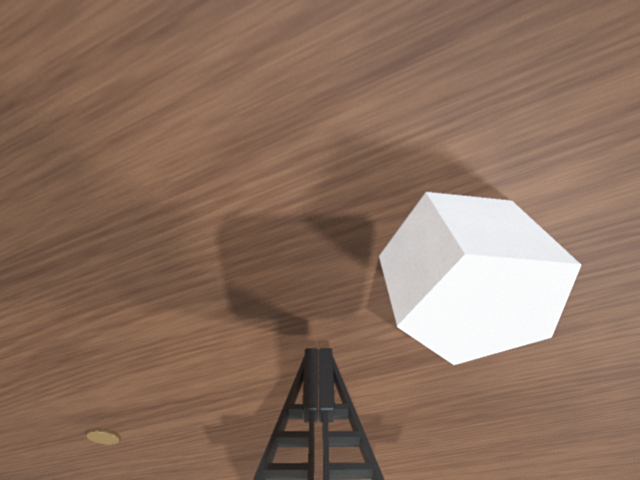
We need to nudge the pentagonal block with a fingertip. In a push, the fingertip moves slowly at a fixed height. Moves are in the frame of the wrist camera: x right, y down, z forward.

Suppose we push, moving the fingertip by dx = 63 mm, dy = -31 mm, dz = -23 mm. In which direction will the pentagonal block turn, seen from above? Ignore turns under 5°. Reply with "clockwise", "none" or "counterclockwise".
counterclockwise

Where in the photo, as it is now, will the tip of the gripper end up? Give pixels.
[501, 289]

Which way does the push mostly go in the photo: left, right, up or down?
right
